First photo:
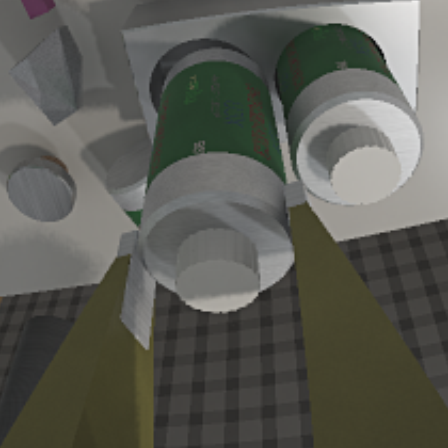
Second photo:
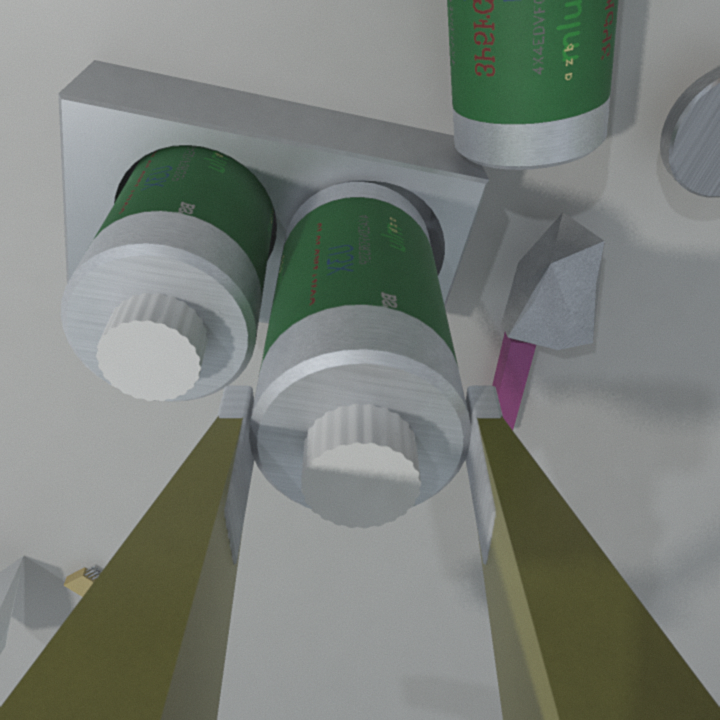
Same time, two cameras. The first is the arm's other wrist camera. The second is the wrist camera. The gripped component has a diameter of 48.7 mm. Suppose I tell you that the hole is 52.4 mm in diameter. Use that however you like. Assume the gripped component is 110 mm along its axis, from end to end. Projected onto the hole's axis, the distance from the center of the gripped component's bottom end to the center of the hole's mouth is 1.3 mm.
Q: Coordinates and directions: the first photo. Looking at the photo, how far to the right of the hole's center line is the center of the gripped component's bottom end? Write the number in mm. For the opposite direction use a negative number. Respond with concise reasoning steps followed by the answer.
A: Leading end at (215, 95), hole at (206, 91)
Gap along the axis ≈ 1.3 mm
Pushed straight in, it lands at (216, 93)
Its miss has a component of 10.0 px to the right
Scale that way ≈ 2.19 px/mm
Offset = 10.0 / 2.19 = 4.6 mm
=> +4.6
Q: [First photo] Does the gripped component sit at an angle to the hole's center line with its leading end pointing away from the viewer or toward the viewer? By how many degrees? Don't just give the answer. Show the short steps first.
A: If it were straight, the gripped component would be seen about 28° from end-on
It's seen about 29° from end-on
Its back end leans 29 - 28 = 1° away from the viewer, so its leading end points toward the viewer
=> Toward, 1 degree
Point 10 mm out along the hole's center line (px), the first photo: (204, 102)
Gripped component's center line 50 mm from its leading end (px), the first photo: (216, 160)
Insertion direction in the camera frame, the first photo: [0.04, -0.62, 0.78]
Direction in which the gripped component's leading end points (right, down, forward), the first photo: [-0.01, -0.64, 0.77]
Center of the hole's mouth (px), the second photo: (368, 254)
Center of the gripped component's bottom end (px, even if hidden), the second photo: (357, 249)
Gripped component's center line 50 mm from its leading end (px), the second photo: (358, 329)
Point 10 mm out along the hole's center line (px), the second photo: (369, 269)
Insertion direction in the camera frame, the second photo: [-0.04, -0.60, 0.80]
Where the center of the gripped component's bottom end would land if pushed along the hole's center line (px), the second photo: (357, 248)
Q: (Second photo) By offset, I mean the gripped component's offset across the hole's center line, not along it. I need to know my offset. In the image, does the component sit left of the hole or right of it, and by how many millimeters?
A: Left of it, 3.6 mm
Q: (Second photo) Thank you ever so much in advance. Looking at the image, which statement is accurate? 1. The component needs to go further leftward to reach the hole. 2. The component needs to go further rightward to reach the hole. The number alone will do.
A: 2
